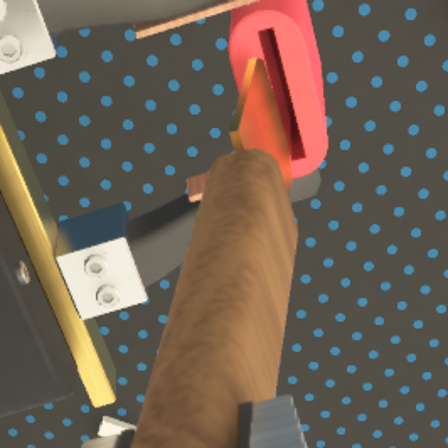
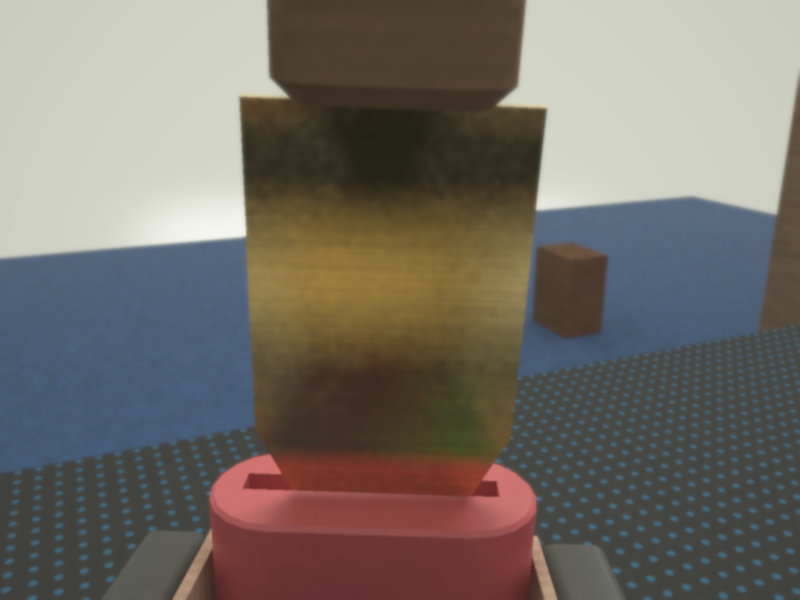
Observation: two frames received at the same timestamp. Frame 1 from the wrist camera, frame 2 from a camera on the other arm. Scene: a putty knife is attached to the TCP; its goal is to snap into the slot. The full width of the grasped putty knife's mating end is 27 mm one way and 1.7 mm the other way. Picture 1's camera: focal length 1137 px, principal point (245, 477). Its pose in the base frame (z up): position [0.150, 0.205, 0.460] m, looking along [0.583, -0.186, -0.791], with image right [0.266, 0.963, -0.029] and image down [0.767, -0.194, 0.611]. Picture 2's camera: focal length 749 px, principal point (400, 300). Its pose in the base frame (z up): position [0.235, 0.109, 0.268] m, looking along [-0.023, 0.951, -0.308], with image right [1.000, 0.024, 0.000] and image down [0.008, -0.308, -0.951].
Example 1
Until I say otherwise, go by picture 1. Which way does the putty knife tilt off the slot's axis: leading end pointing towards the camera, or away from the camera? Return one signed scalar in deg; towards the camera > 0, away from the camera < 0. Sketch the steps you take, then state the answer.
If it were straight, the putty knife would be seen about 21° from end-on
It's seen about 23° from end-on
Its rear end leans 23 - 21 = 2° away from the camera, so its leading end points towards the camera
Answer: 2
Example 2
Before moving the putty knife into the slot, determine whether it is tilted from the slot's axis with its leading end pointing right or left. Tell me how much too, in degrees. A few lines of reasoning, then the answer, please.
Leading end at (274, 105)
50 mm back along its center line: (250, 220)
If it were straight, that would be at (274, 211)
The difference has a component of 23.9 px left
At about 5.66 px/mm, that's 23.9 / 5.66 = 4.2 mm
Its rear end leans asin(4.2 / 50) = 5° that way, so its leading end points right
Answer: right, 5°
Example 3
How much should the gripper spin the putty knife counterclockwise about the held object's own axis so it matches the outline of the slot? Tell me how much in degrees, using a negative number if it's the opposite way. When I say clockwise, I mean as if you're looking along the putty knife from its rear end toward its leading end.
-1
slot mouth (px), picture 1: (282, 96)
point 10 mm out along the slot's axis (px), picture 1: (282, 114)
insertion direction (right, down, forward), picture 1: [0.02, -0.63, 0.78]
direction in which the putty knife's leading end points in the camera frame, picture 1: [0.10, -0.65, 0.75]
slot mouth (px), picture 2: (371, 484)
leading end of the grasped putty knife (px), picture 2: (381, 491)
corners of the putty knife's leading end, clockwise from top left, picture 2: (292, 485), (470, 491), (470, 496), (291, 490)
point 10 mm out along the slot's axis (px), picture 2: (372, 404)
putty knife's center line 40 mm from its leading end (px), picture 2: (392, 124)
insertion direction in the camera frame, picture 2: [-0.02, 0.95, 0.31]
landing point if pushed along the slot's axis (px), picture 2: (381, 495)
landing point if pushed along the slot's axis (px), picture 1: (274, 104)
